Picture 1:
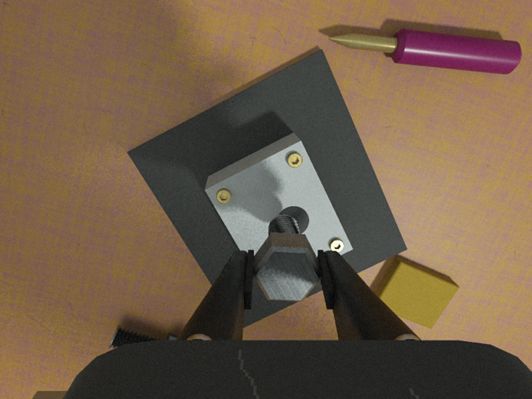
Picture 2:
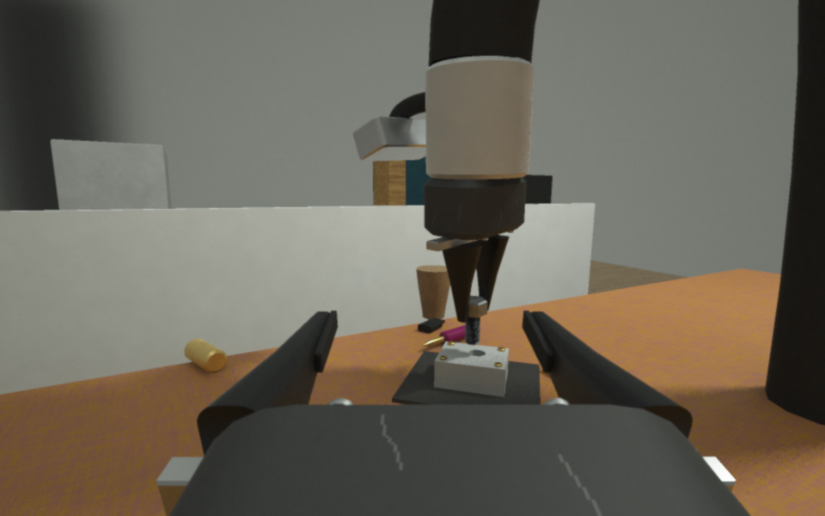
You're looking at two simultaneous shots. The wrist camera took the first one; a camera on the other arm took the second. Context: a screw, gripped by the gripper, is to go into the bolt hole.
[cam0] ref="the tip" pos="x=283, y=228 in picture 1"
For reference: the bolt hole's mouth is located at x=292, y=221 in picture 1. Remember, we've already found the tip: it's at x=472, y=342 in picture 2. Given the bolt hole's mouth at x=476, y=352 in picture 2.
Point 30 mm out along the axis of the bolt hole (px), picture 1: x=304, y=253
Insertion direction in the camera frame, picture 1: [-0.08, -0.31, 0.95]
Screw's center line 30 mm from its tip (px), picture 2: x=473, y=305
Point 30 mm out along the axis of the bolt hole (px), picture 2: x=478, y=316
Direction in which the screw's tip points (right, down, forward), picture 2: [0.02, 0.97, 0.24]
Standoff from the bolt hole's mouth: 10 mm
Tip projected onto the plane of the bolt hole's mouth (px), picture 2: x=471, y=354
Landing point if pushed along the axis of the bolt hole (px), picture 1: x=280, y=218

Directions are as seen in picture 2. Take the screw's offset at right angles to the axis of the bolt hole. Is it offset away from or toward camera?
Toward

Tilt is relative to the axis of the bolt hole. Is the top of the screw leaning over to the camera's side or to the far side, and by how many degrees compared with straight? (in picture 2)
To the camera's side, 5 degrees.

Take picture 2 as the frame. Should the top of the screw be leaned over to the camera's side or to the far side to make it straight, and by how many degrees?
To the far side, 5 degrees.

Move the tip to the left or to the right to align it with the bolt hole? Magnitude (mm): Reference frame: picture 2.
Right, 4 mm

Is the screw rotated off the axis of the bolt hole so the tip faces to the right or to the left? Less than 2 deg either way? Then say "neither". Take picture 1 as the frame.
Right

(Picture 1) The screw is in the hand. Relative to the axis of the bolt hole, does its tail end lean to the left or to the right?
Left
